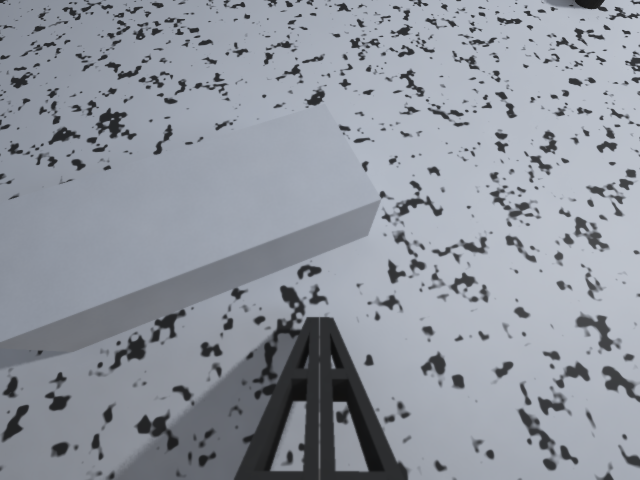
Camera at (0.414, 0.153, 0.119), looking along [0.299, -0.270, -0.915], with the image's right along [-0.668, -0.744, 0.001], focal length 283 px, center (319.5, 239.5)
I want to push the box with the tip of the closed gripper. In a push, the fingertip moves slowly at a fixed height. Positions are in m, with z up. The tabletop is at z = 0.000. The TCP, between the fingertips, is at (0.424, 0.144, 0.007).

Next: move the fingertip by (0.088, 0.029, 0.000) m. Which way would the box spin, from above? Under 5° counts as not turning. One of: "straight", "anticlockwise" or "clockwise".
clockwise

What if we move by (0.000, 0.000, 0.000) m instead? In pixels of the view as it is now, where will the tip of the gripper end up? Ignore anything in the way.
(320, 325)

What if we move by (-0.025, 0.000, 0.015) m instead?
(374, 381)

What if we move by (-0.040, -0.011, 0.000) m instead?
(419, 389)
